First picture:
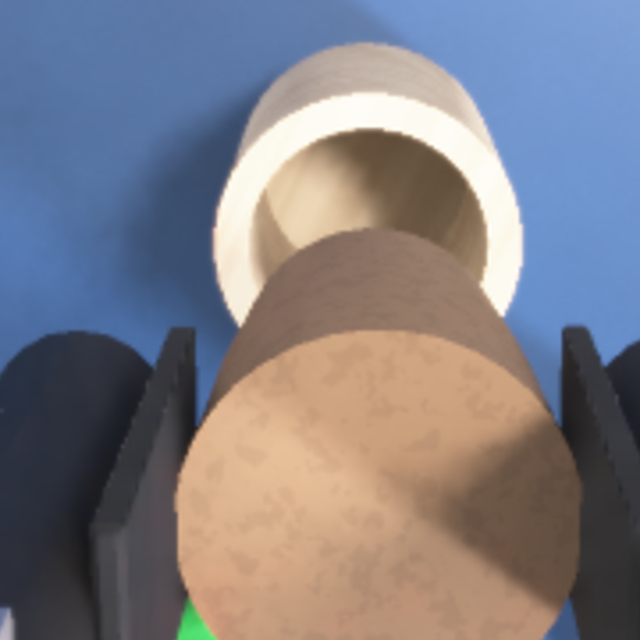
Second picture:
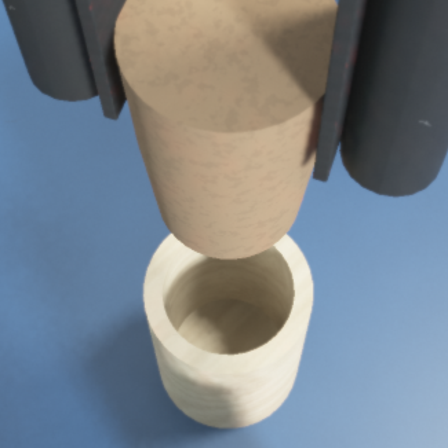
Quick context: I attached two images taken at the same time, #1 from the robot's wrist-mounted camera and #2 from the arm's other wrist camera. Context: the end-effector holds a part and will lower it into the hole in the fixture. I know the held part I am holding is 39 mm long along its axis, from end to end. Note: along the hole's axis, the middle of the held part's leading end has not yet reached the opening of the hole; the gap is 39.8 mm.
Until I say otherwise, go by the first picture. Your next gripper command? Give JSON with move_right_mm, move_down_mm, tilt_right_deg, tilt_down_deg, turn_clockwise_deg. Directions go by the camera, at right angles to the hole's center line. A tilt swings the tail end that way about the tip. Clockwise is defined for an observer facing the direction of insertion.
{"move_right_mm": 0.0, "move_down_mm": 0.1, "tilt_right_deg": 0, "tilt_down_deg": 0, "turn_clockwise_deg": 0}
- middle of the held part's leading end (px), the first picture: (371, 355)
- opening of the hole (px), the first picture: (368, 247)
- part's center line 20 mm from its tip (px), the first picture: (374, 432)
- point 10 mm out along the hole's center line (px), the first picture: (368, 270)
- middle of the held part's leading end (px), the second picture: (228, 192)
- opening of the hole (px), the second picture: (228, 289)
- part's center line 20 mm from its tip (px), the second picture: (229, 121)
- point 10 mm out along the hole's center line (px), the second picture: (228, 269)
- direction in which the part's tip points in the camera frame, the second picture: [-0.01, 0.51, 0.86]
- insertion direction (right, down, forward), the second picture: [-0.01, 0.51, 0.86]
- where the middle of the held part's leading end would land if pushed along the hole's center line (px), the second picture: (228, 288)
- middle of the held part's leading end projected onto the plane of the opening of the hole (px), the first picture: (368, 246)
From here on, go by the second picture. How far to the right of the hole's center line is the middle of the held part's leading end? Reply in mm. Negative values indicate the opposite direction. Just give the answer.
0.1
